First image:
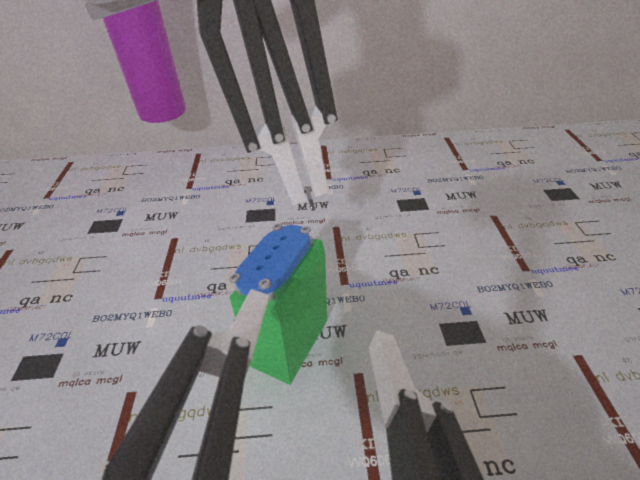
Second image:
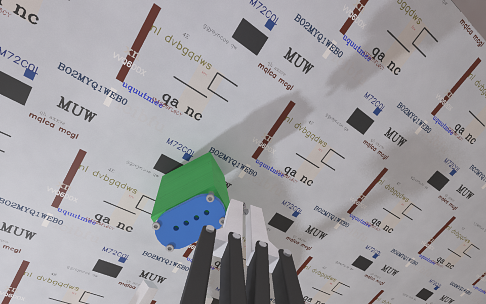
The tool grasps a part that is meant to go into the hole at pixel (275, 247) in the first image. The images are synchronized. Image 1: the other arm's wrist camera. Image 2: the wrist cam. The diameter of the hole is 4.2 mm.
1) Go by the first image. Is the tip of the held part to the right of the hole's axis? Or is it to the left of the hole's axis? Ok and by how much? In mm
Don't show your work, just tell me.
right, 30 mm
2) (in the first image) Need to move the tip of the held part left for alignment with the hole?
yes
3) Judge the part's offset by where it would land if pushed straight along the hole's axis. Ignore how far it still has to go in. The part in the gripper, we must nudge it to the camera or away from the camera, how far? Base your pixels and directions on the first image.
To the camera, 25 mm.
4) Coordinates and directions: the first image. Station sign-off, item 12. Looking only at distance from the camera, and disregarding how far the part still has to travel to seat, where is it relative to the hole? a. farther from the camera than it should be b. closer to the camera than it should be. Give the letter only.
a
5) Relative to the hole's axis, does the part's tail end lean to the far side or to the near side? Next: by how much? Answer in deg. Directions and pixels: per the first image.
0°
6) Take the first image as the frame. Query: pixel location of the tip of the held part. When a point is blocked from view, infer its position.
[313, 209]
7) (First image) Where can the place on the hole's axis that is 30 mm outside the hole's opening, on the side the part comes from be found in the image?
[259, 206]
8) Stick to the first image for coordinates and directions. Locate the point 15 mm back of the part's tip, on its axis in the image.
[307, 190]
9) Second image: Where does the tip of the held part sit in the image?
[243, 203]
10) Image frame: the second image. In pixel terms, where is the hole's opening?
[196, 217]
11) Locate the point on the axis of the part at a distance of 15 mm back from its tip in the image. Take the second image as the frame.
[244, 211]
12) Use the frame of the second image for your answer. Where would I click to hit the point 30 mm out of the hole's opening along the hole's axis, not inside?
[190, 235]
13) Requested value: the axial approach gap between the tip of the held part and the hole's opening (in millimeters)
1 mm
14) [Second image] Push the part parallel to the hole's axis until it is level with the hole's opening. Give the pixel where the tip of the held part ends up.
[243, 203]
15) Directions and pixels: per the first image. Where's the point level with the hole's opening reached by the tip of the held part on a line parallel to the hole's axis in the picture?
[314, 211]
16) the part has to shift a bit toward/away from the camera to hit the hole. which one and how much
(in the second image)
away, 15 mm
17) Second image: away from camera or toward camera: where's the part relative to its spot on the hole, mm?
toward camera, 15 mm
